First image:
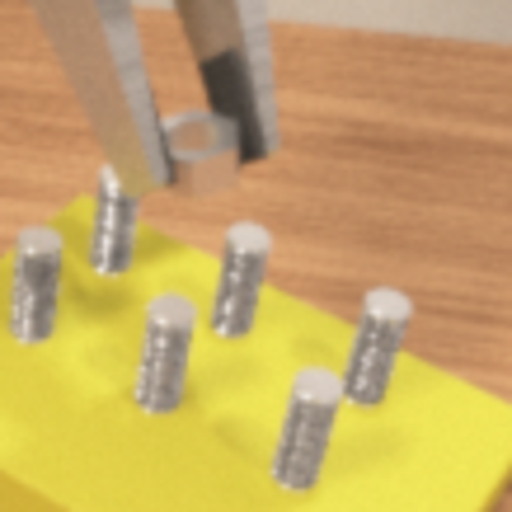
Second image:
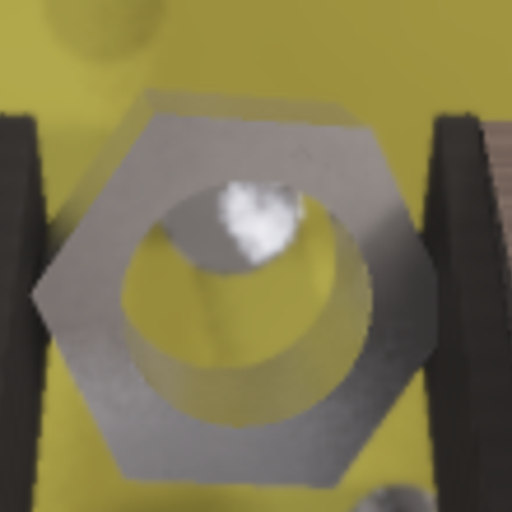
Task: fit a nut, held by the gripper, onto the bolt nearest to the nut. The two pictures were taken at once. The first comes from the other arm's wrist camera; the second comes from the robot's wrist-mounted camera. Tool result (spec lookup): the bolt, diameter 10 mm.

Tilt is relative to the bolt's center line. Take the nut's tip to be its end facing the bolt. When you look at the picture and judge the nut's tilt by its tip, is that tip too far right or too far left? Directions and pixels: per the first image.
The tip is too far right.
